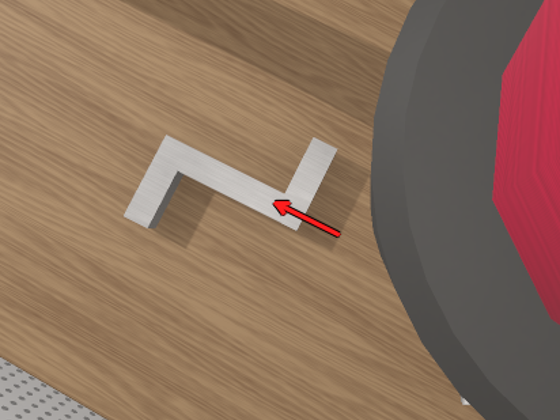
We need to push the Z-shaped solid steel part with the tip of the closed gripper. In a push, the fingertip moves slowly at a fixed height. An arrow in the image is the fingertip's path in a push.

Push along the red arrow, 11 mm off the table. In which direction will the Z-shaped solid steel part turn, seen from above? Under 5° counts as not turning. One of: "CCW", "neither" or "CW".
neither
